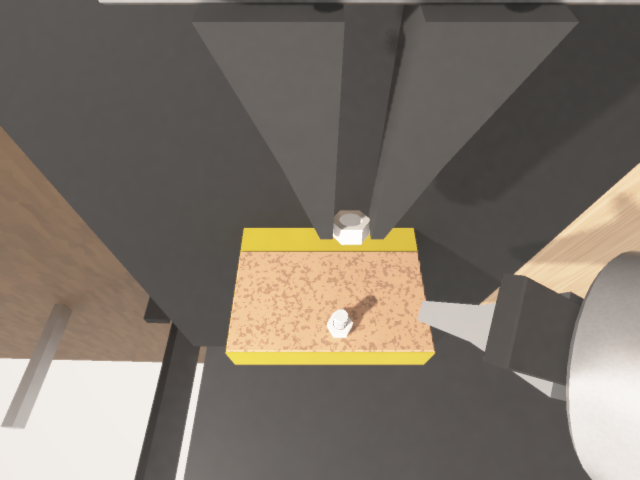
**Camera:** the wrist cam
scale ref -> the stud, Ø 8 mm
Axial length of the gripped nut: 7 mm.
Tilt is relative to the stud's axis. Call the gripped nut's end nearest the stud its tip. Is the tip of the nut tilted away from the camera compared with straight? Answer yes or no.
no
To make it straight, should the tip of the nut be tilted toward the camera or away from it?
The tip should be tilted 19° away from the camera.
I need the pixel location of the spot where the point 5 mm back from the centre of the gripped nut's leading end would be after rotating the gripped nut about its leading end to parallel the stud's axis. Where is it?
[351, 226]
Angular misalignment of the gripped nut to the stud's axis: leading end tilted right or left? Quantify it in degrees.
right, 3 deg
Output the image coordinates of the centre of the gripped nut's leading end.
[350, 234]
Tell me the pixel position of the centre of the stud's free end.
[341, 315]
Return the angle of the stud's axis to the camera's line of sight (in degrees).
21 deg
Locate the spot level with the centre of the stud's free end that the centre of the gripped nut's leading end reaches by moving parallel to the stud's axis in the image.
[341, 305]
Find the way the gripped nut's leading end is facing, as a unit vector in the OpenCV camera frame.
[0.01, 0.79, 0.62]
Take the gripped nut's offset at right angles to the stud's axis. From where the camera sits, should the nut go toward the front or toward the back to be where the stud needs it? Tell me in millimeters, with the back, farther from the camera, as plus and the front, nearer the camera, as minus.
-5.6 mm
